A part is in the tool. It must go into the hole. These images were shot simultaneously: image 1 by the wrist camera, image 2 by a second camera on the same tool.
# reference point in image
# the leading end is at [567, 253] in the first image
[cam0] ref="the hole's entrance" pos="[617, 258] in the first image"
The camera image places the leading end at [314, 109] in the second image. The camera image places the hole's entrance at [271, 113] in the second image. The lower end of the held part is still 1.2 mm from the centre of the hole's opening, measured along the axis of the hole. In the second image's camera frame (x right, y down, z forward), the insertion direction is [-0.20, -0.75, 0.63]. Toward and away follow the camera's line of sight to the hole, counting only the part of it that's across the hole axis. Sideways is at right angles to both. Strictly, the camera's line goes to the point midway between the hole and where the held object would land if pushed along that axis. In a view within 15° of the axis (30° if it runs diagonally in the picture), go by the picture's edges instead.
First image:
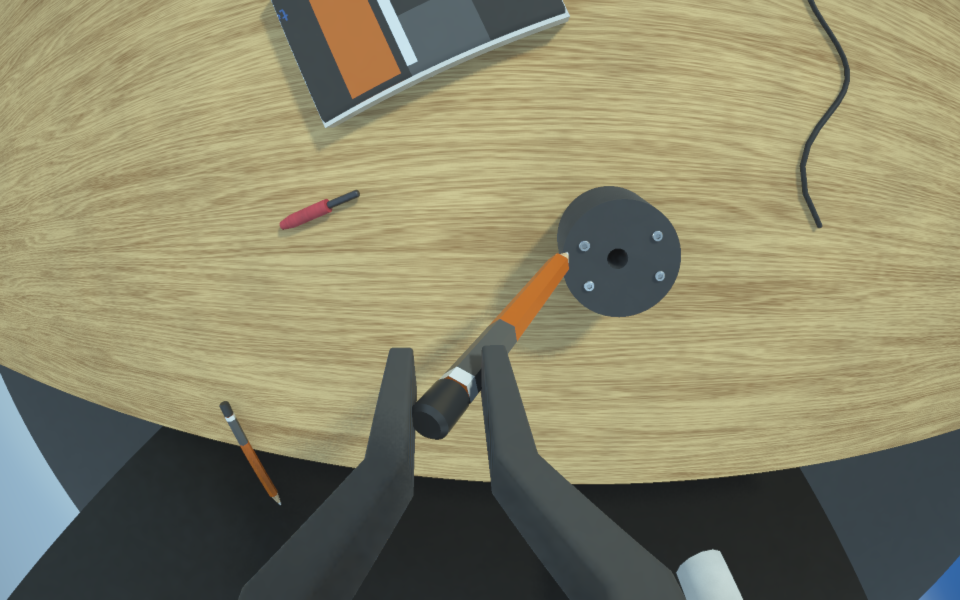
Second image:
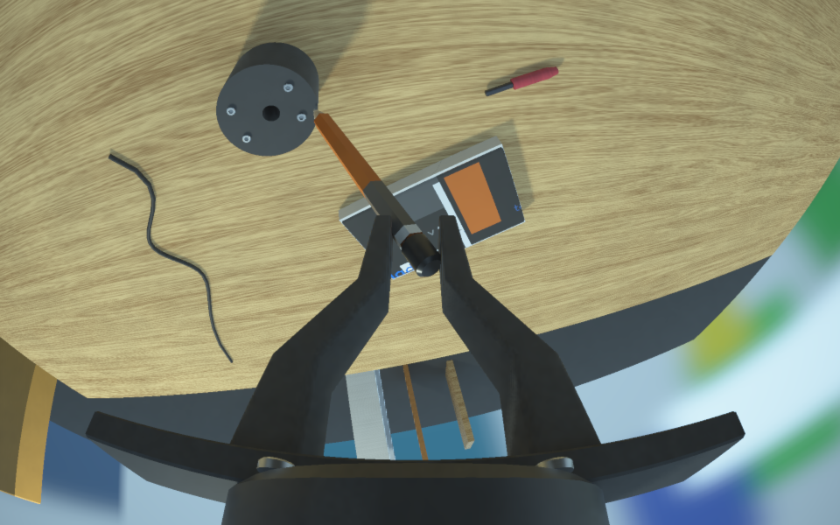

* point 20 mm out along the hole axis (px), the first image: [628, 276]
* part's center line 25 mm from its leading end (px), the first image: [550, 274]
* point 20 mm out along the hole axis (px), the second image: [266, 134]
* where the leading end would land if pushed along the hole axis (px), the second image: [314, 108]
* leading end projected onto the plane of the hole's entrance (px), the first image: [567, 252]
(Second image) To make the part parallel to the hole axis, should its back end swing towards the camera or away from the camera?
away
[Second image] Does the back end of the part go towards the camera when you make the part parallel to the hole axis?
no
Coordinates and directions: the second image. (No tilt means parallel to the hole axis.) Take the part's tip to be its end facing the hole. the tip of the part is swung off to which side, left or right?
left
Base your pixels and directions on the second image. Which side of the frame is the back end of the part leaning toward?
Right
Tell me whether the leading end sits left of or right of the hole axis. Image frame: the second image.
right
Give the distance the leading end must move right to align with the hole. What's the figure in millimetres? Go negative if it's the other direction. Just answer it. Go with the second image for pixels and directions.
-20
